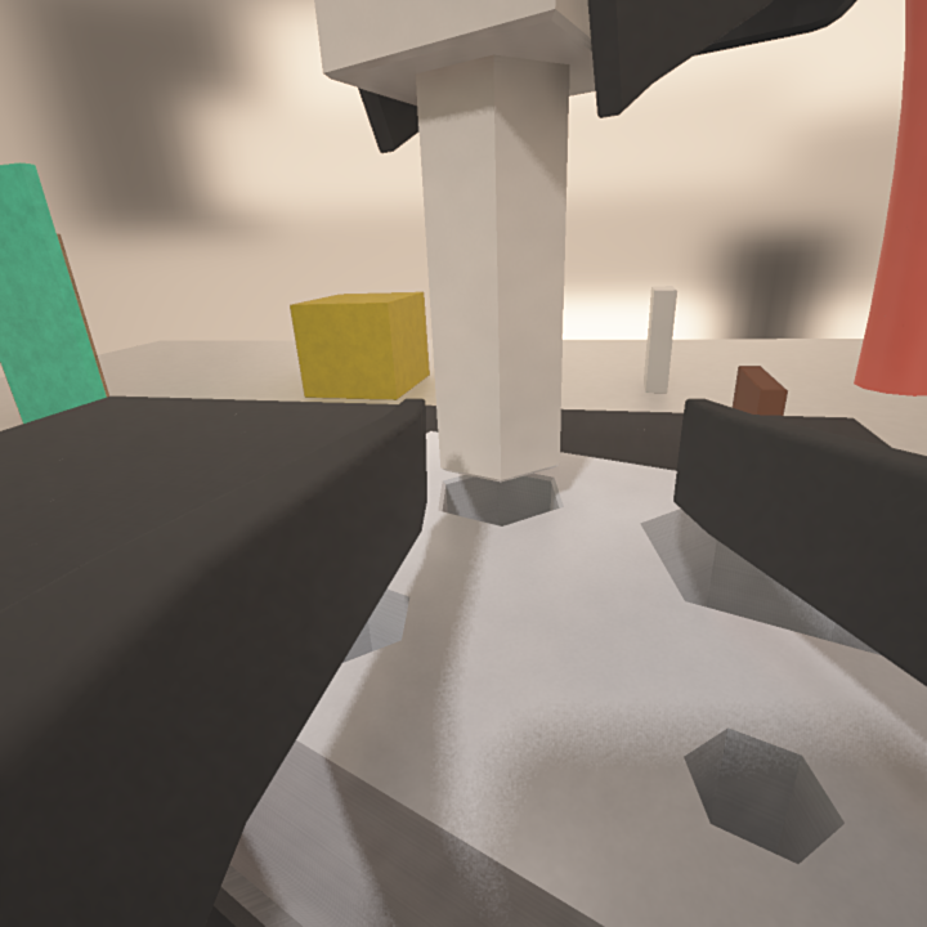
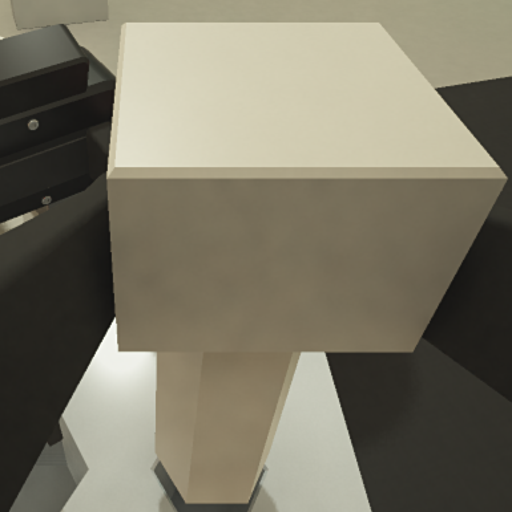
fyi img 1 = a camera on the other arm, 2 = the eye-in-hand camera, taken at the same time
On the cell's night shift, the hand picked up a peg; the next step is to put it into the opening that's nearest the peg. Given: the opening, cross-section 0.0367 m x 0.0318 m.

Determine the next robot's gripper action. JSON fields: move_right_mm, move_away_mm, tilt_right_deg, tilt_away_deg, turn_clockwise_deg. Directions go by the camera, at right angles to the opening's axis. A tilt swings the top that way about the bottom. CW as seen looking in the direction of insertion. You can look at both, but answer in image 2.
{"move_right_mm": 0.0, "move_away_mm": 0.1, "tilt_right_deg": 0, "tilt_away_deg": 0, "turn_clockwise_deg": 0}
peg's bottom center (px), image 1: [498, 457]
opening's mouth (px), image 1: [499, 493]
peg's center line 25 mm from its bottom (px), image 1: [496, 368]
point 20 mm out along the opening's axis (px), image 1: [497, 426]
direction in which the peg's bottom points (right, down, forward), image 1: [0.04, 0.93, 0.37]
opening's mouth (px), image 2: [209, 469]
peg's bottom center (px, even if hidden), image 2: [211, 454]
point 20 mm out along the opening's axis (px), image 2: [214, 439]
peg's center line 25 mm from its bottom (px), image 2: [218, 412]
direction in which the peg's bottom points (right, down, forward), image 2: [0.00, 0.74, 0.67]
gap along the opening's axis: 0.0109 m
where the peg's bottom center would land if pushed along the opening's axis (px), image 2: [209, 469]
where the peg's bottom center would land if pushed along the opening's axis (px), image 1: [499, 492]
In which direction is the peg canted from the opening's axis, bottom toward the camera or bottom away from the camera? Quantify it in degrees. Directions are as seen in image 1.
0°
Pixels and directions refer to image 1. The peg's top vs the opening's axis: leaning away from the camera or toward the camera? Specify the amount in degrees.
0°
